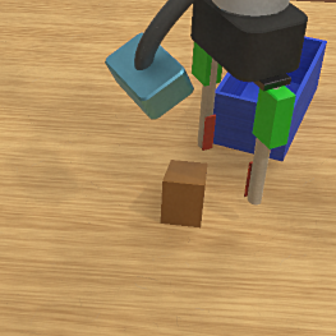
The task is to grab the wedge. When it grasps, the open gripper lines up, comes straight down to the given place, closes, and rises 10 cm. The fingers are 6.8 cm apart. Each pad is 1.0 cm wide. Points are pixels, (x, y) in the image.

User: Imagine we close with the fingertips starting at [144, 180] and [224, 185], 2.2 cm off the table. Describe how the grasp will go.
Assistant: It's held firmly, and lifts cleanly.
